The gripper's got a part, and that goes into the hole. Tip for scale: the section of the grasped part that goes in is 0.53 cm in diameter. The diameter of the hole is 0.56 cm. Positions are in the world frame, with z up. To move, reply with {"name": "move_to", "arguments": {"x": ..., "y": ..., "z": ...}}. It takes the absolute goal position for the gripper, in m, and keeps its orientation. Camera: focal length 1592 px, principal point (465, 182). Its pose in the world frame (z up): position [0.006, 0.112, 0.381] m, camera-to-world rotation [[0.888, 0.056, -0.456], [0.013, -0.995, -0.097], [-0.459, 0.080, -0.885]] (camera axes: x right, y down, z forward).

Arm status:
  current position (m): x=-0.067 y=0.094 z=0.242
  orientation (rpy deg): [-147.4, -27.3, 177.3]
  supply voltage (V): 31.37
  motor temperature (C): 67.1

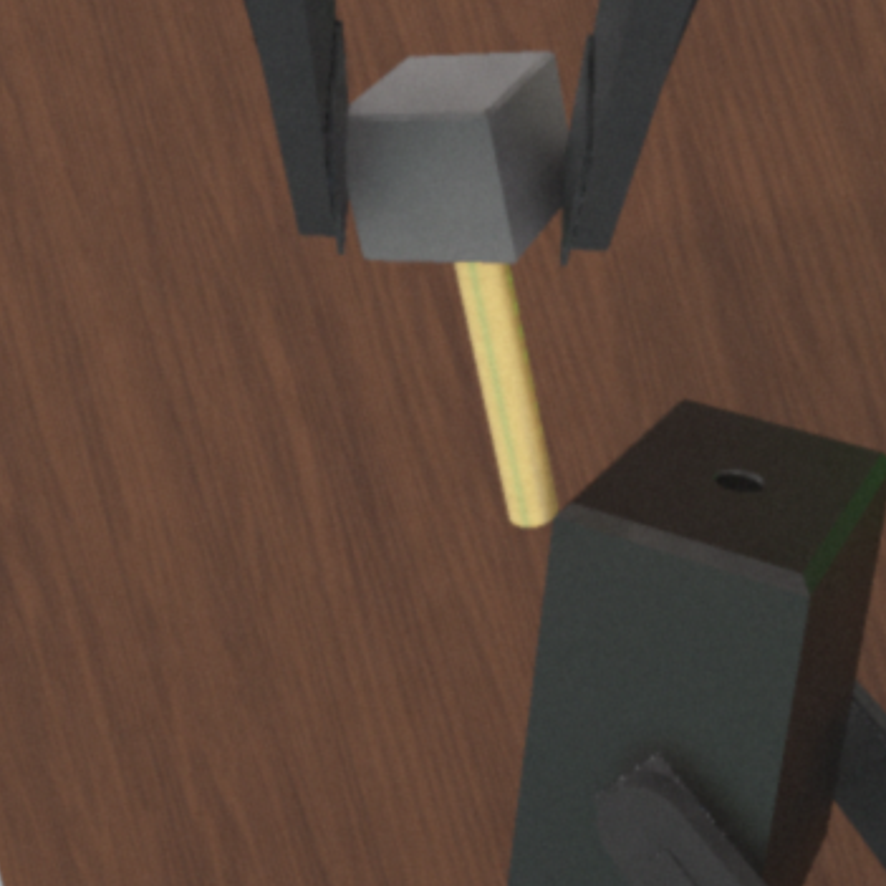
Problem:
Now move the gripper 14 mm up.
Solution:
{"name": "move_to", "arguments": {"x": -0.067, "y": 0.094, "z": 0.256}}
